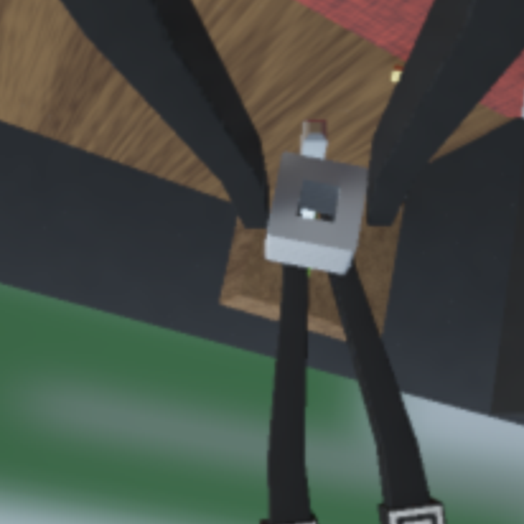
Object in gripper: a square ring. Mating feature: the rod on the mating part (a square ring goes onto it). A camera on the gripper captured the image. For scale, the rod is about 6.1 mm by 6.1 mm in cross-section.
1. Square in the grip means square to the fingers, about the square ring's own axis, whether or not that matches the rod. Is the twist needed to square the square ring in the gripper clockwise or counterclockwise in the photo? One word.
counterclockwise

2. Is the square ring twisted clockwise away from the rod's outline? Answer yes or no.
Yes

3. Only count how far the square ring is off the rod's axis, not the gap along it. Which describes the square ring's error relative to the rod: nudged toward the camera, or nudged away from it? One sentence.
It's nudged toward the camera.

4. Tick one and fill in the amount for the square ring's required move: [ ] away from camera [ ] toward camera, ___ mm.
Away from camera, 30 mm
